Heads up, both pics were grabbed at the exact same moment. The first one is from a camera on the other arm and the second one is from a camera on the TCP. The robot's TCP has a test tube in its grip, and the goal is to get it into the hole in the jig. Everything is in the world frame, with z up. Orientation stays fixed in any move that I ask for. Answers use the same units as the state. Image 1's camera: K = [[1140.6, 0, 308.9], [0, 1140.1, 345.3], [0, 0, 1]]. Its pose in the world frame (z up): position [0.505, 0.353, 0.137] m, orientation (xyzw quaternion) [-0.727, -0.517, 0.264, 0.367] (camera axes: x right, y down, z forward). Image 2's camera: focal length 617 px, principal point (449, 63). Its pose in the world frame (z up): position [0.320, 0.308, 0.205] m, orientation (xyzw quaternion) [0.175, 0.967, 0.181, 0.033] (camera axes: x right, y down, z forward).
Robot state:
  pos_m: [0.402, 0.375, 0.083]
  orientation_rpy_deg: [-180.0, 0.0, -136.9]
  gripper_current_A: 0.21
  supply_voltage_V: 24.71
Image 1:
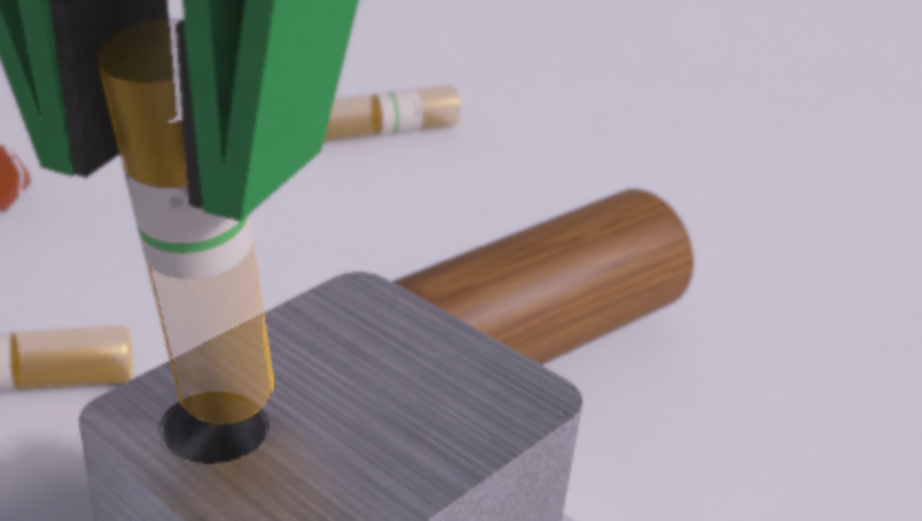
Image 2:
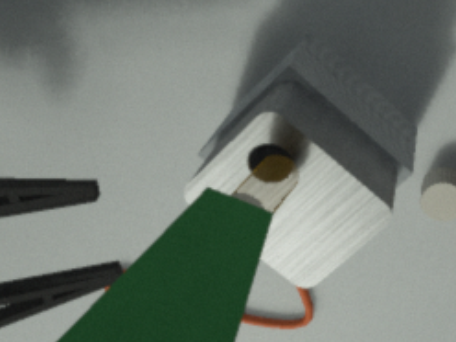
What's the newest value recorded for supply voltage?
24.71 V
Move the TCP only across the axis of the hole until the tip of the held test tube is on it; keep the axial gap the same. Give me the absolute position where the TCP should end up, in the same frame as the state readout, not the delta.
[0.405, 0.372, 0.083]
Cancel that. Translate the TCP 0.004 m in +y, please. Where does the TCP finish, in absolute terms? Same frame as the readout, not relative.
[0.402, 0.379, 0.083]
